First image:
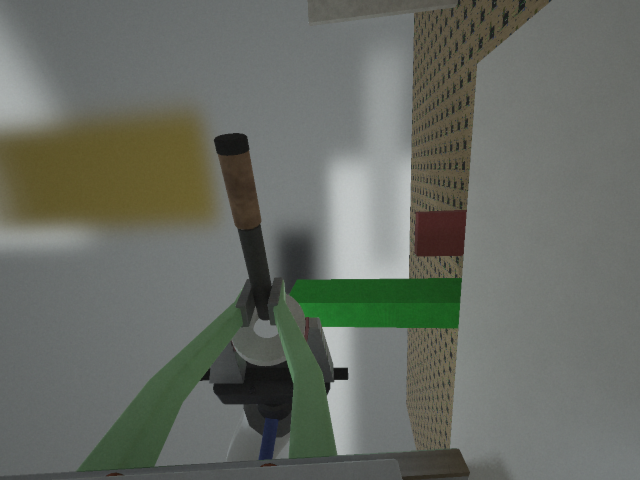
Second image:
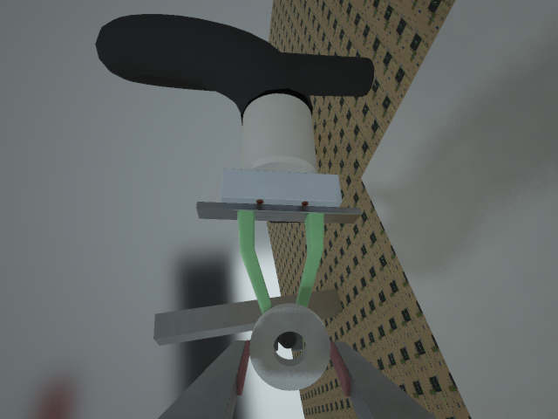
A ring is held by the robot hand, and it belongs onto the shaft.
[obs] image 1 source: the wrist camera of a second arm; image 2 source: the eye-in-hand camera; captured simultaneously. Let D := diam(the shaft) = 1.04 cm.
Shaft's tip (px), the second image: (288, 339)
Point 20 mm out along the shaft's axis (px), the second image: (294, 344)
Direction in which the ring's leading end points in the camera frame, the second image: [-0.01, 0.04, 1.00]
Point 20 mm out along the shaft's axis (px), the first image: (272, 336)
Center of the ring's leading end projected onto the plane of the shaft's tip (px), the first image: (266, 313)
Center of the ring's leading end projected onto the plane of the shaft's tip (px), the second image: (287, 340)
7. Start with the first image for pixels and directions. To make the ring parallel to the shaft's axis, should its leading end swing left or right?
Left
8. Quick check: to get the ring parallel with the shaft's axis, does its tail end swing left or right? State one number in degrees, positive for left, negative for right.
-3
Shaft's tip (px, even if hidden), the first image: (267, 314)
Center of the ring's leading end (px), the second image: (289, 342)
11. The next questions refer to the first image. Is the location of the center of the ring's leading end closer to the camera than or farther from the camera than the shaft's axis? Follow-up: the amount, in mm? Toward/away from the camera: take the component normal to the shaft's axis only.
Farther, 0.9 mm
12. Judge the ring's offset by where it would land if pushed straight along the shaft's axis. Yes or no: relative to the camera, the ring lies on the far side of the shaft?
Yes
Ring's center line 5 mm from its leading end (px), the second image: (289, 346)
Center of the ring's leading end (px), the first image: (268, 322)
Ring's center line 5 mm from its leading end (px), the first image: (268, 326)
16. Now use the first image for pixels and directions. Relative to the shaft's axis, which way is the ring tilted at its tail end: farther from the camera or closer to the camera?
Farther
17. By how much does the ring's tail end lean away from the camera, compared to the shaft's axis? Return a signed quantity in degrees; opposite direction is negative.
+17
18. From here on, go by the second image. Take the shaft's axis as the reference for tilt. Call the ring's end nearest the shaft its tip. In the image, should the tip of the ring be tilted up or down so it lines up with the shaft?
down
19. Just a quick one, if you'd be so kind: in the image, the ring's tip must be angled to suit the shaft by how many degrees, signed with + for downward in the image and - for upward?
+15°
